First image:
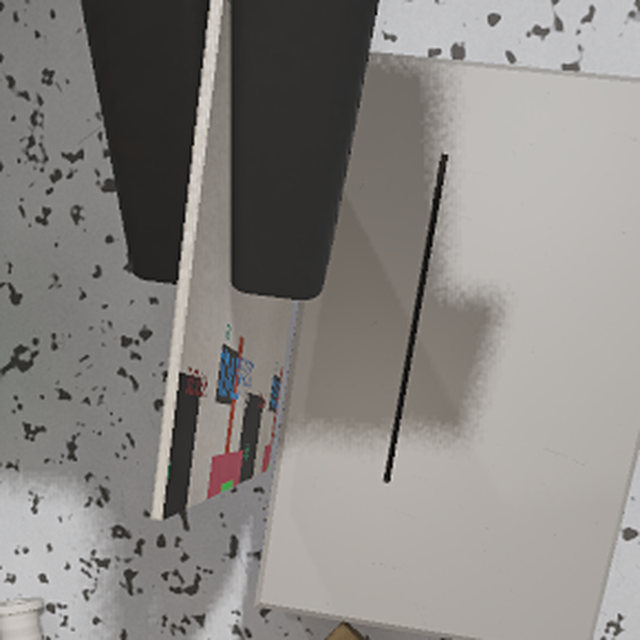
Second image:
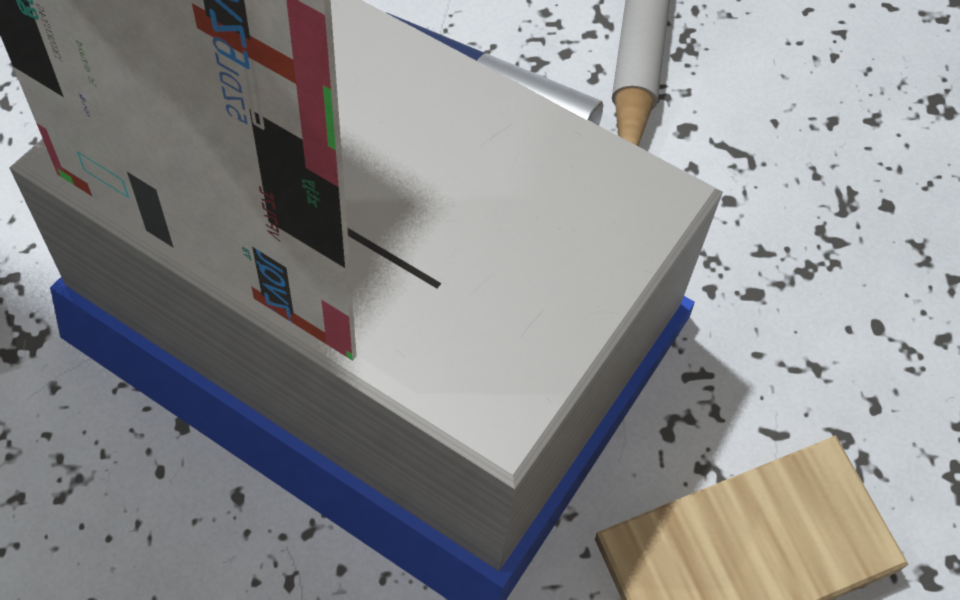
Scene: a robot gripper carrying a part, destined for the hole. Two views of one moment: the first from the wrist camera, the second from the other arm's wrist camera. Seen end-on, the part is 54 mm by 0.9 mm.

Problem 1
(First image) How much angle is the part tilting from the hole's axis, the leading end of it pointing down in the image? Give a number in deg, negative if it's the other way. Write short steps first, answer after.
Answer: Leading end at x=289, y=306
50 mm back along its center line: x=255, y=247
If it were straight, that would be at x=252, y=245
The difference has a component of 2.1 px down in the image
At about 9.62 px/mm, that's 2.1 / 9.62 = 0.2 mm
Its rear end leans asin(0.2 / 50) = 0° that way
Answer: 0

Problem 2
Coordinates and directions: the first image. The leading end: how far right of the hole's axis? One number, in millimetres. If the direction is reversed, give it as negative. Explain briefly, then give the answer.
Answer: Leading end at x=289, y=306, hole at x=414, y=325
Gap along the axis ≈ 9.1 mm
Pushed straight in, it lands at x=293, y=313
Its miss has a component of 120.9 px left
Scale that way ≈ 5.78 px/mm
Offset = 120.9 / 5.78 = 20.9 mm
Answer: -20.9

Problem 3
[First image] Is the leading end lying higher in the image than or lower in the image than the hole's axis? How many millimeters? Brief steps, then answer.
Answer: Leading end at x=289, y=306, hole at x=414, y=325
Gap along the axis ≈ 9.1 mm
Pushed straight in, it lands at x=293, y=313
Its miss has a component of 14.6 px up in the image
Scale that way ≈ 6.05 px/mm
Offset = 14.6 / 6.05 = 2.4 mm
Answer: Higher, 2.4 mm
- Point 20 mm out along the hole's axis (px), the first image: x=421, y=310
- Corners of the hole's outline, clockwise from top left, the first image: x=439, y=160, x=447, y=161, x=390, y=477, x=383, y=476
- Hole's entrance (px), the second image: x=296, y=201
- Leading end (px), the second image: x=201, y=262
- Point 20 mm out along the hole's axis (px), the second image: x=284, y=117
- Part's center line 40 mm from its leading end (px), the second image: x=148, y=66
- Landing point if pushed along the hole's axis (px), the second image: x=210, y=296
